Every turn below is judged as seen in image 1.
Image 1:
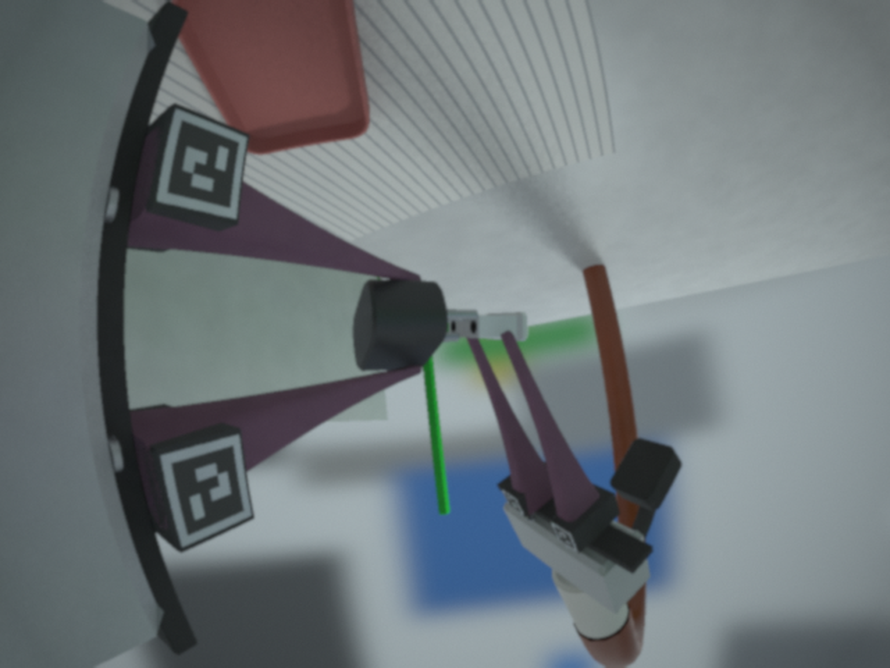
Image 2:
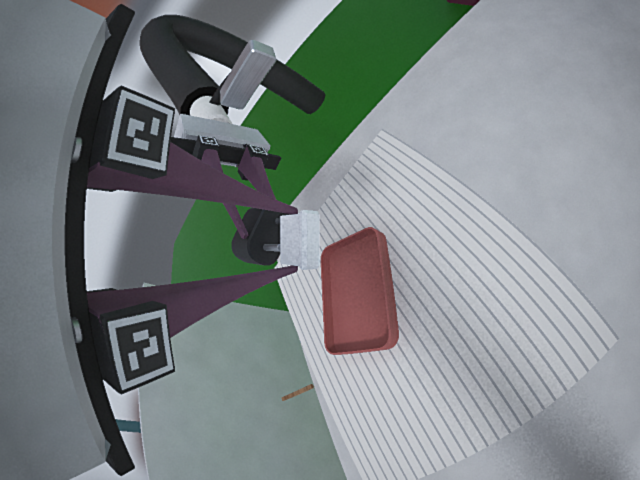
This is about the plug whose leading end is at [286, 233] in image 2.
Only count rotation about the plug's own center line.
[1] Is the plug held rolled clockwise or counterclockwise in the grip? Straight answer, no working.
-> Counterclockwise

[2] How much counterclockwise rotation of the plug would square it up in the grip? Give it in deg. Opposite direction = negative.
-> -28
